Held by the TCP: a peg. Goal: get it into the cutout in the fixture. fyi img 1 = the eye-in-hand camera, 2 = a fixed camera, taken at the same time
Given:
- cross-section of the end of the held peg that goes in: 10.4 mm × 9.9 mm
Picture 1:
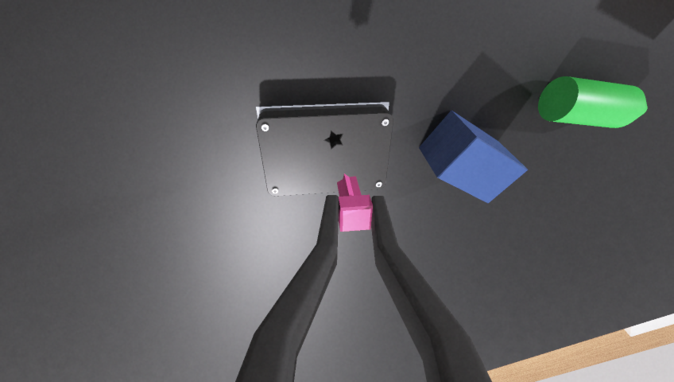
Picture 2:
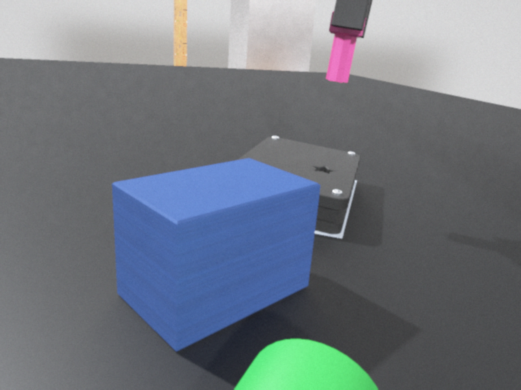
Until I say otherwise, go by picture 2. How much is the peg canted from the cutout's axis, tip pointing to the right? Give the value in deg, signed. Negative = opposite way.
-0.1
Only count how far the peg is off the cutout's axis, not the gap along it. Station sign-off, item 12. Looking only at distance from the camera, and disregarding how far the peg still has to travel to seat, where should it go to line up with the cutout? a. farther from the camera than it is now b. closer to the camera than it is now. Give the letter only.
a
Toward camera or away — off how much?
2.0 mm toward the camera.
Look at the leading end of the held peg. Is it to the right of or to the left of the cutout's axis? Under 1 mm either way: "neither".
Left
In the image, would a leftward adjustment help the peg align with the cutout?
No
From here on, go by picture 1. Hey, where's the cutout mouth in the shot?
(334, 139)
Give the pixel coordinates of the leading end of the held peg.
(347, 181)
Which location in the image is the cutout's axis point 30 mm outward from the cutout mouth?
(339, 163)
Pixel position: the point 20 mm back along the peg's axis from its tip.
(353, 205)
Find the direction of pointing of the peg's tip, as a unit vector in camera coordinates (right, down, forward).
[-0.10, -0.59, 0.80]
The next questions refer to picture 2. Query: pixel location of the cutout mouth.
(323, 169)
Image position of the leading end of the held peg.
(336, 80)
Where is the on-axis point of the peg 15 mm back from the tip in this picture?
(342, 47)
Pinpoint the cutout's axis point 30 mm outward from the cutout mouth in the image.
(335, 111)
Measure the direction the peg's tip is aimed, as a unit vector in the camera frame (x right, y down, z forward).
[-0.14, 0.93, 0.35]
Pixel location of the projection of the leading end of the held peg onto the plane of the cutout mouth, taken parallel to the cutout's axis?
(318, 169)
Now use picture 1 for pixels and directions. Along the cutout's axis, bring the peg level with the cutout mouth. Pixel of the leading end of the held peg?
(337, 143)
